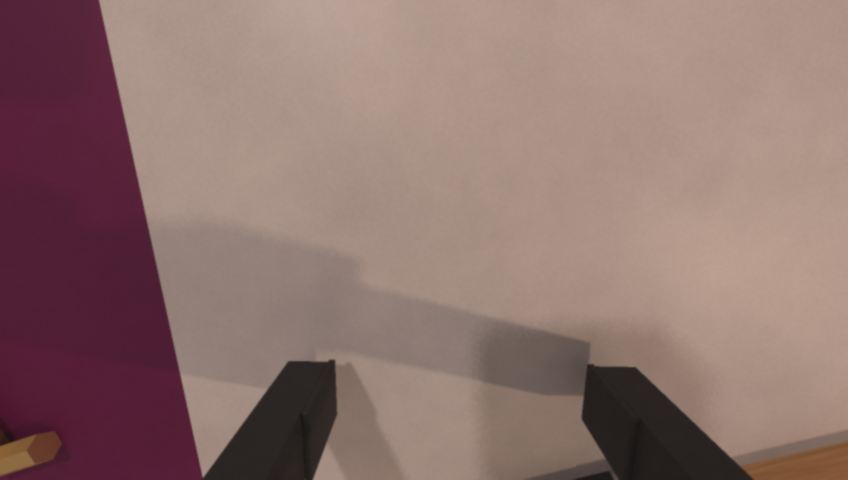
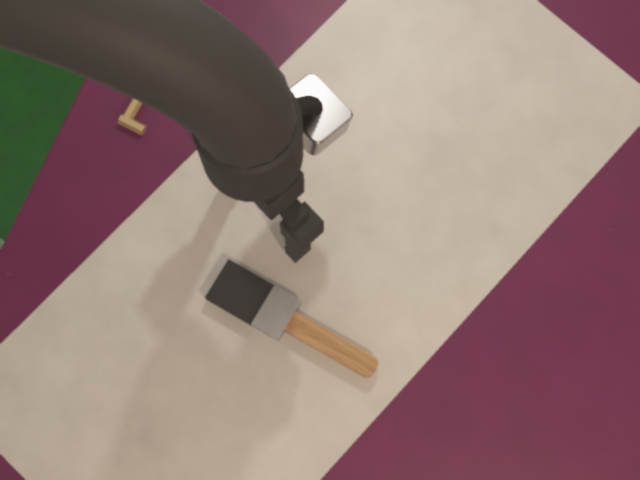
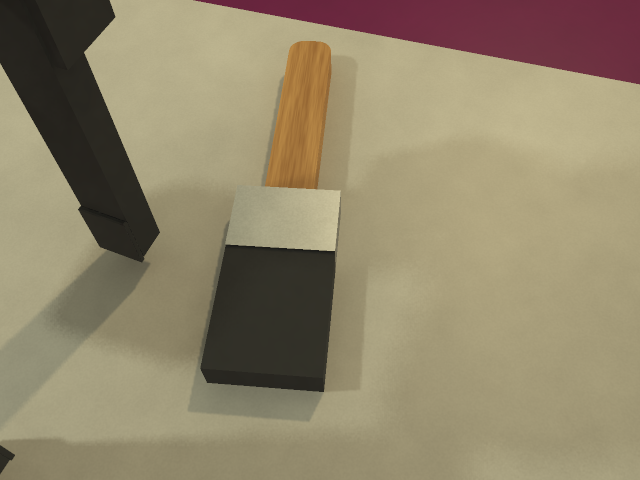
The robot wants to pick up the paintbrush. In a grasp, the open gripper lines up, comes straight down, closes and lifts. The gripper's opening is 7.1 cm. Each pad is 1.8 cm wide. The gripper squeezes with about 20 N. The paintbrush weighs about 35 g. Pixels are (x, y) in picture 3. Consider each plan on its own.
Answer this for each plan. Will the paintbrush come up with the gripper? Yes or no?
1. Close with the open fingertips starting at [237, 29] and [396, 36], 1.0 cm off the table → No
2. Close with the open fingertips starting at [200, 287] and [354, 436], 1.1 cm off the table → No
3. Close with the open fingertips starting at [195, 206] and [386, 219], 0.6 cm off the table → Yes
